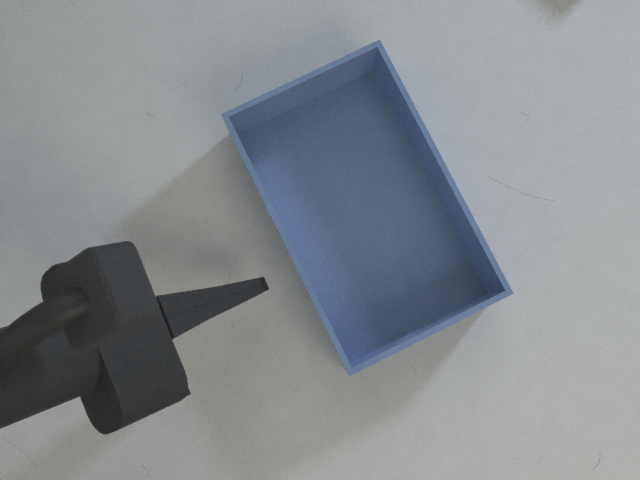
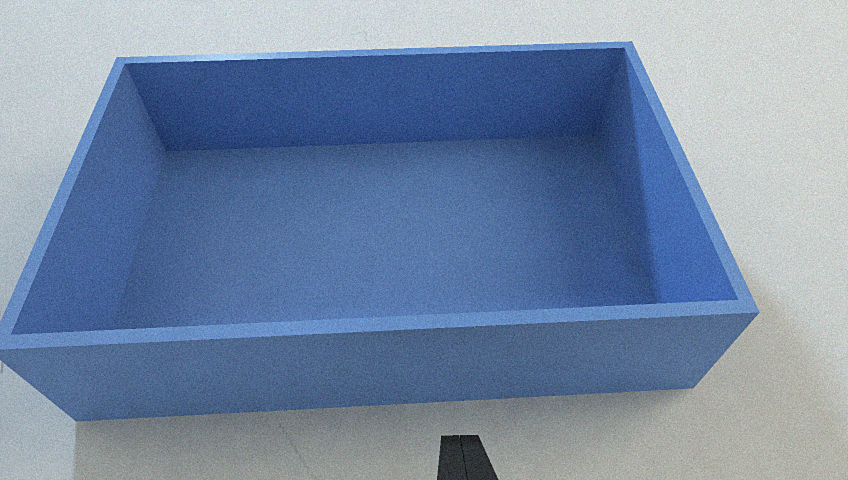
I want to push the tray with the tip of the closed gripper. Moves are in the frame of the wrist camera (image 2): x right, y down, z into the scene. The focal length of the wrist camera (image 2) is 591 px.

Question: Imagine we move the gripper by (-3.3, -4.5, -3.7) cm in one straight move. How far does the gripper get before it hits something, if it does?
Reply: All the way
